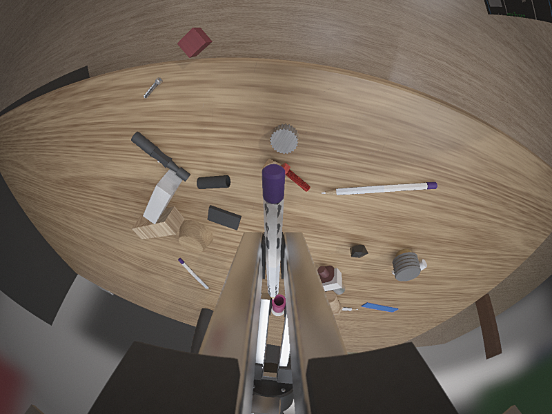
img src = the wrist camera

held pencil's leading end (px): (273, 299)
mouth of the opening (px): (278, 300)
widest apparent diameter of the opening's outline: 10 px
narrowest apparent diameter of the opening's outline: 10 px
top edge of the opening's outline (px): (278, 296)
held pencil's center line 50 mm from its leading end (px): (273, 276)
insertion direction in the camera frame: [0.00, 0.58, 0.82]
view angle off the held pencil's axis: 17.7°
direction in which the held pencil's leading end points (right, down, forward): [-0.01, 0.66, 0.75]

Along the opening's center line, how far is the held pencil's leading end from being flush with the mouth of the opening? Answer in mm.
Hard to tell from nearly end-on: roughly 5 to 28 mm. A side view would settle it.
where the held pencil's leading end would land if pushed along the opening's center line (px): (273, 303)
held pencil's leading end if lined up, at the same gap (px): (279, 296)

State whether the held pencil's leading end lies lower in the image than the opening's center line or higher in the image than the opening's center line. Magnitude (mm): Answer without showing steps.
lower, 2.5 mm

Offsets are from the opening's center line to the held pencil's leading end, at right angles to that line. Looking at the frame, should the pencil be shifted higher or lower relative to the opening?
Higher

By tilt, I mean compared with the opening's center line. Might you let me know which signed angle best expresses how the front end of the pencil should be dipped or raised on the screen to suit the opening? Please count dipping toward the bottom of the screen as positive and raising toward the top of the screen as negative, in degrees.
-6.2°

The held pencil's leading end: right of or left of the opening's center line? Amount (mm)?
left, 5.4 mm

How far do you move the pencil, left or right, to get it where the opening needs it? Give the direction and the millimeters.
5.4 mm right
